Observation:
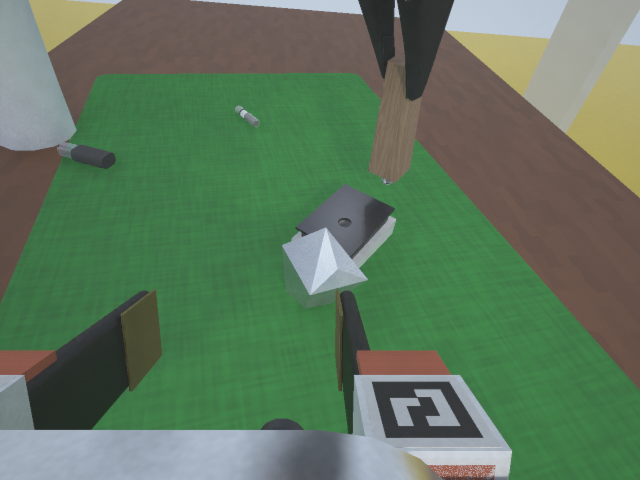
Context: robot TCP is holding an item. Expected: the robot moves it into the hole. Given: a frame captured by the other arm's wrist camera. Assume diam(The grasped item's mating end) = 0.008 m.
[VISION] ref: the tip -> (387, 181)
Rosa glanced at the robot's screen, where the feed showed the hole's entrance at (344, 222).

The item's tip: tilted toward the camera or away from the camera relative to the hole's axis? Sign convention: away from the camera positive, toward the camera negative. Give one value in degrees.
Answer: 0
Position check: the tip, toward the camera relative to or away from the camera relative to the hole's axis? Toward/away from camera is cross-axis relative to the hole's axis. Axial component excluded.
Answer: Away
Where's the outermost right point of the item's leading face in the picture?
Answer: (392, 182)
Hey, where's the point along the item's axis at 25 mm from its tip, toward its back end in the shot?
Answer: (392, 152)
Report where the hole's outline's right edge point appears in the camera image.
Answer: (351, 223)
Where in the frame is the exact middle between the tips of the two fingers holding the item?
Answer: (401, 87)
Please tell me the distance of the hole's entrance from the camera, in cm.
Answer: 25.1 cm
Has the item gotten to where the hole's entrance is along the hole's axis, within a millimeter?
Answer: No
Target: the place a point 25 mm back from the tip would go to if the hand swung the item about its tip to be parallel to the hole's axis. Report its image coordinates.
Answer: (393, 152)
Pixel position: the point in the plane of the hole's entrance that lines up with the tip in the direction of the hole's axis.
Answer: (385, 190)
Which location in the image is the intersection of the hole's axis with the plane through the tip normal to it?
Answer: (345, 213)
